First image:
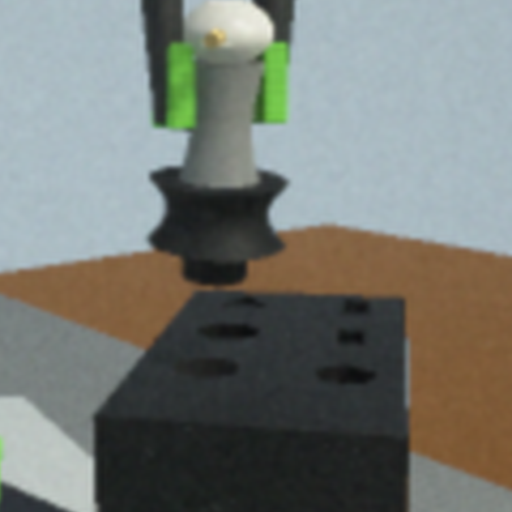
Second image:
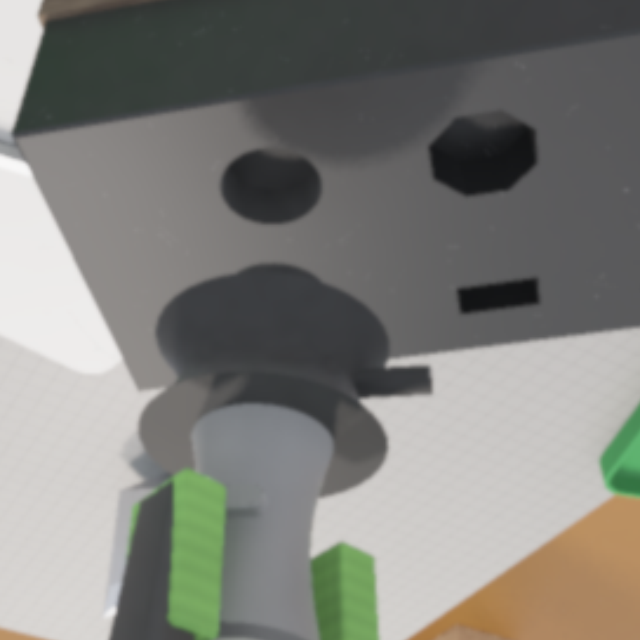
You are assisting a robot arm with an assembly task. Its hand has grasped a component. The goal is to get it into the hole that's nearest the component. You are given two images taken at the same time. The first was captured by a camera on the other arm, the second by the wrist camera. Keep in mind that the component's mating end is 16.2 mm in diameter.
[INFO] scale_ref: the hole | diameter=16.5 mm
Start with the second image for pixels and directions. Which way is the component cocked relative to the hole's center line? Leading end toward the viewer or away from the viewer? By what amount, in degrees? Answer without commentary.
5 degrees toward
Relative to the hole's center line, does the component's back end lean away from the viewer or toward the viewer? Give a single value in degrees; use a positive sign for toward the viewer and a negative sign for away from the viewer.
-5
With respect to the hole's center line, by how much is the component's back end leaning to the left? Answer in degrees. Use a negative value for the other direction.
4
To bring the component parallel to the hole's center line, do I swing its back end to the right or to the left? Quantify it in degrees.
4 degrees right
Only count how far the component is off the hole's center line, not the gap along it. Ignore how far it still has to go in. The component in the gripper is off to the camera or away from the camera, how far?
Away from the camera, 1.4 mm.
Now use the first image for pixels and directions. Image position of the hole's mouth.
(207, 367)
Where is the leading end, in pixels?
(213, 277)
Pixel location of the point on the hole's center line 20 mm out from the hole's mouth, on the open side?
(206, 287)
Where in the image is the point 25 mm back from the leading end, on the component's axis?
(218, 176)
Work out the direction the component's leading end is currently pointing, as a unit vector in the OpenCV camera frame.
[-0.03, 0.97, 0.25]
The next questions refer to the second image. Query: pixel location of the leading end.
(277, 296)
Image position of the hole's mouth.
(271, 187)
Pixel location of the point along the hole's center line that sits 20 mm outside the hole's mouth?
(268, 277)
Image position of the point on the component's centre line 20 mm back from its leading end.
(265, 413)
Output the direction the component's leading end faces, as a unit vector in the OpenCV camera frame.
[0.07, -0.75, 0.66]
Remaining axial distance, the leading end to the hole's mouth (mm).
22.4 mm
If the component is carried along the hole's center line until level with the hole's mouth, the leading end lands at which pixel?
(279, 194)
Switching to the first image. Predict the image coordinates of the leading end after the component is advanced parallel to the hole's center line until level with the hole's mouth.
(214, 366)
